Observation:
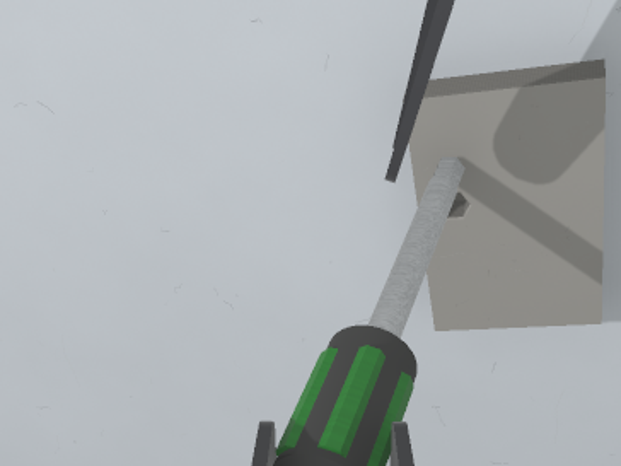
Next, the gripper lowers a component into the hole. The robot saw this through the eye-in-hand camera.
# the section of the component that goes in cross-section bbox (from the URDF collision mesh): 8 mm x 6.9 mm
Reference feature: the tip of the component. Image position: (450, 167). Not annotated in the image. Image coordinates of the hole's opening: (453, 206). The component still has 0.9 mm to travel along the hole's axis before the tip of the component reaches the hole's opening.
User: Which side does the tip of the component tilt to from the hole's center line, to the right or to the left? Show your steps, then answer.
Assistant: Tip at (450, 167)
50 mm back along its center line: (404, 281)
If it were straight, that would be at (432, 273)
The difference has a component of 26.1 px to the left
At about 4.27 px/mm, that's 26.1 / 4.27 = 6.1 mm
Its tail end leans asin(6.1 / 50) = 7° that way, so its tip points to the right
Answer: right
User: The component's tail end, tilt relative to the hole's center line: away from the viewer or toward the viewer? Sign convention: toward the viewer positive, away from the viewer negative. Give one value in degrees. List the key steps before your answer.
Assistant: If it were straight, the component would be seen about 28° from end-on
It's seen about 33° from end-on
Its tail end leans 33 - 28 = 5° away from the viewer, so its tip points toward the viewer
Answer: -5
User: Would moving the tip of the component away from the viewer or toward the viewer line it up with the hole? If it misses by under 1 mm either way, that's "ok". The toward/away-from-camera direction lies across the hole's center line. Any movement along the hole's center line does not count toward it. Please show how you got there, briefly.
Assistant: Tip at (450, 167), hole at (453, 206)
Gap along the axis ≈ 0.9 mm
Pushed straight in, it lands at (451, 166)
Its miss has a component of 39.6 px toward the viewer
Scale that way ≈ 3.3 px/mm
Offset = 39.6 / 3.3 = 12.0 mm
Answer: away
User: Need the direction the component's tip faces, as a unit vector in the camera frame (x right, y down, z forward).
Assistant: [0.31, -0.73, 0.61]
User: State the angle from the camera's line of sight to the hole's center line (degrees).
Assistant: 31
